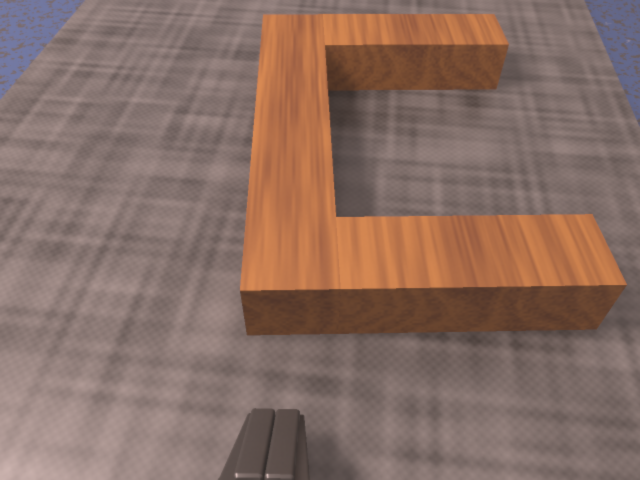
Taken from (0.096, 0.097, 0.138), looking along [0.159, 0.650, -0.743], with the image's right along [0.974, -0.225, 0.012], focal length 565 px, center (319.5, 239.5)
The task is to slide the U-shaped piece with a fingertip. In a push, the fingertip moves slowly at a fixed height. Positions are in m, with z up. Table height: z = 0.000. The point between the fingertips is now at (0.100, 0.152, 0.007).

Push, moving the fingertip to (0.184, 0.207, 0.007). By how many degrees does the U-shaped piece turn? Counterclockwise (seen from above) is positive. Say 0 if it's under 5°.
24

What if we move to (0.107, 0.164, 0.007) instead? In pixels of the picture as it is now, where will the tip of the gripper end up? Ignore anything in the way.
(295, 387)

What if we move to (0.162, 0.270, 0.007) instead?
(381, 116)
